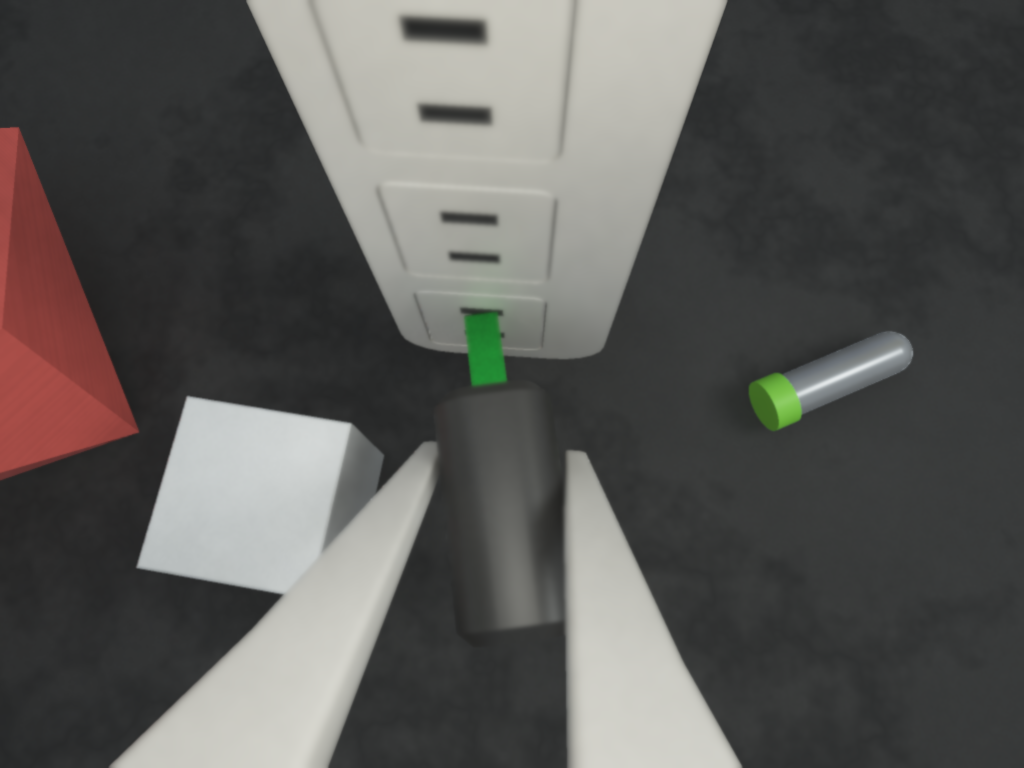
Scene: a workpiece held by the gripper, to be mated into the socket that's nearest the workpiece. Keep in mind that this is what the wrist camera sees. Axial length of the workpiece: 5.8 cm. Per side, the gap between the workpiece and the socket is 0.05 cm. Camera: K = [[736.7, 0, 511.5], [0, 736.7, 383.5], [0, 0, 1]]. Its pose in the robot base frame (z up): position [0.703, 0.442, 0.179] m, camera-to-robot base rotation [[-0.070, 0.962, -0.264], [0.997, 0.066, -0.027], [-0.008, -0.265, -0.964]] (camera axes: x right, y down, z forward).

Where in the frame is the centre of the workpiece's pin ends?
[482, 325]
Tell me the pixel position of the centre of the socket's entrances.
[483, 323]
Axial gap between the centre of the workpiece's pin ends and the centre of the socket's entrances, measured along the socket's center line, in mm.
0.7 mm
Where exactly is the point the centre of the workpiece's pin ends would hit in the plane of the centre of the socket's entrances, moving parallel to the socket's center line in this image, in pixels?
[483, 322]
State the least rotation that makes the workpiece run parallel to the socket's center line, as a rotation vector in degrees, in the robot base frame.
[0, 0, -11]
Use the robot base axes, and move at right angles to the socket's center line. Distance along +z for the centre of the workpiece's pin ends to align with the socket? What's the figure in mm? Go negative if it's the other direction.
-0.7
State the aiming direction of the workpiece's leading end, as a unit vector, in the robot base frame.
[-0.98, -0.20, -0.01]
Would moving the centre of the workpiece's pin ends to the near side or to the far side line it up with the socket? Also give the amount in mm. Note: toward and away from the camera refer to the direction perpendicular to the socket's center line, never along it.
0.7 mm to the far side
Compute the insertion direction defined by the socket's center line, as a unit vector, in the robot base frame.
[-1.00, 0.00, 0.00]
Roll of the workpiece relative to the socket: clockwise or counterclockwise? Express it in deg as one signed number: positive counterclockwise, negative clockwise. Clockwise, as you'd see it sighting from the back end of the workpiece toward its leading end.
1
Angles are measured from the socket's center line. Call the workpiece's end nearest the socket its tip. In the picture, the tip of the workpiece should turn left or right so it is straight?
right
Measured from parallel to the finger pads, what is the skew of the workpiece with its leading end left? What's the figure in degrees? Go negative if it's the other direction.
11
